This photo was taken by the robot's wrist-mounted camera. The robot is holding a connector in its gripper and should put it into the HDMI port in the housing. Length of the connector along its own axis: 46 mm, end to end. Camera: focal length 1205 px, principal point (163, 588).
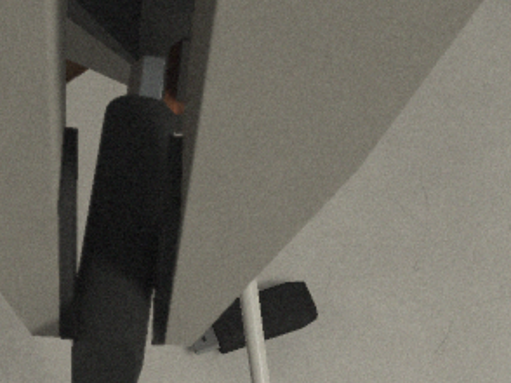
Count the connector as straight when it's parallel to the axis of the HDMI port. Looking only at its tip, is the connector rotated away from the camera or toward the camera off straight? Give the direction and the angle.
Away from the camera, 4°
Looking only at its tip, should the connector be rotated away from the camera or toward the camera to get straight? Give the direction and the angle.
Toward the camera, 4°
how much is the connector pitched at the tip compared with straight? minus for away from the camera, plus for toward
-4°
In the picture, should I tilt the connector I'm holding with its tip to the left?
Yes
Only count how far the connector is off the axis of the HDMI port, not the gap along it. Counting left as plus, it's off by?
5 mm
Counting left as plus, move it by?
-5 mm
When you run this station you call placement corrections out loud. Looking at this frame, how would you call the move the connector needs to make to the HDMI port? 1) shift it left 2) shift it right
2
